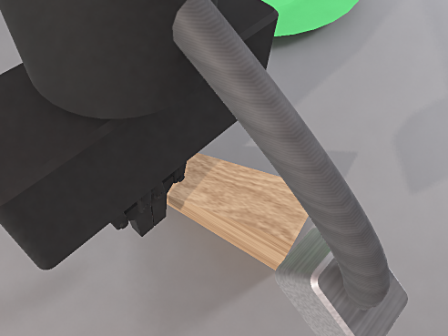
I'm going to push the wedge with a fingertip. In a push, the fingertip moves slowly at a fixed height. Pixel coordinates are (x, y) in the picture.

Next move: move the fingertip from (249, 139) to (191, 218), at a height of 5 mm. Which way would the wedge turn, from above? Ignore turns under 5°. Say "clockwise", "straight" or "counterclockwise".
counterclockwise

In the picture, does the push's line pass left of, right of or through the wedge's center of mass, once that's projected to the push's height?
Left of it

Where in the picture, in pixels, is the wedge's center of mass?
(239, 204)

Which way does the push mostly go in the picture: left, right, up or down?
down
